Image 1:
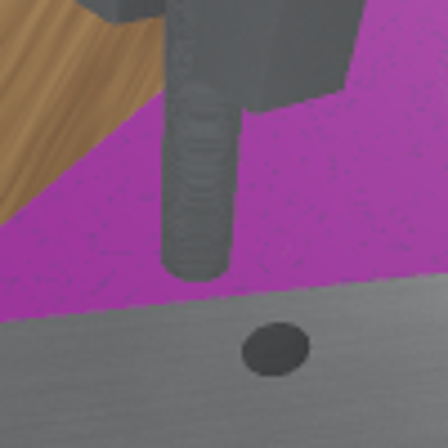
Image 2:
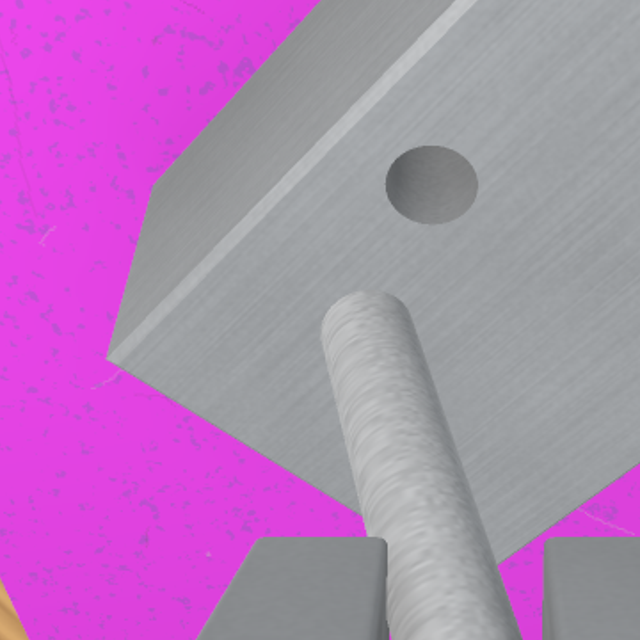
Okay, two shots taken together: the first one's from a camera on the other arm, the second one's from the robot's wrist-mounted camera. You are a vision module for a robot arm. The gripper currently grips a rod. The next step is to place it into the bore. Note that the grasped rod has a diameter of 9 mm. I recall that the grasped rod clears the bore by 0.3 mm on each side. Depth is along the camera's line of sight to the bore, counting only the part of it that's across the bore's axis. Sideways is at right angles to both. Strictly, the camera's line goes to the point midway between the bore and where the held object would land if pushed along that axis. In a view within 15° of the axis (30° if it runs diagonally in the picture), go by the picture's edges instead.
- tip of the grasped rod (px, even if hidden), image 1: (195, 262)
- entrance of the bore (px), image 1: (276, 349)
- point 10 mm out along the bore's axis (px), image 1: (262, 304)
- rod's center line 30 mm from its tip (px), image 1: (203, 97)
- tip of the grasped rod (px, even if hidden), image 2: (365, 325)
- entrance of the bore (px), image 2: (431, 185)
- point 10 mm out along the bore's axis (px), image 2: (430, 241)
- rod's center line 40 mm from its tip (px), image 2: (439, 580)
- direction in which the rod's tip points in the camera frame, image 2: [-0.19, -0.56, 0.81]
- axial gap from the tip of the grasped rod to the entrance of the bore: 17.9 mm
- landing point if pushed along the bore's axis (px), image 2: (373, 219)
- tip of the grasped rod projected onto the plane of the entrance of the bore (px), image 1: (223, 345)
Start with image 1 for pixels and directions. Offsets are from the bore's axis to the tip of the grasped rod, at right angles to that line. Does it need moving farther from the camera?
No.
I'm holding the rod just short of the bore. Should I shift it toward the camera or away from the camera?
I should shift it toward the camera.
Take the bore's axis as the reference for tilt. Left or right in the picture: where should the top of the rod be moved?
Left
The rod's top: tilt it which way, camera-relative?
Away from the camera.
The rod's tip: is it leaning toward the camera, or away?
away
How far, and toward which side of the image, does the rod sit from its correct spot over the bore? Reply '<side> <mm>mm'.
left 6.8mm
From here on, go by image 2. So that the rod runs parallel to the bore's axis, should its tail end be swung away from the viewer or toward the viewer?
away
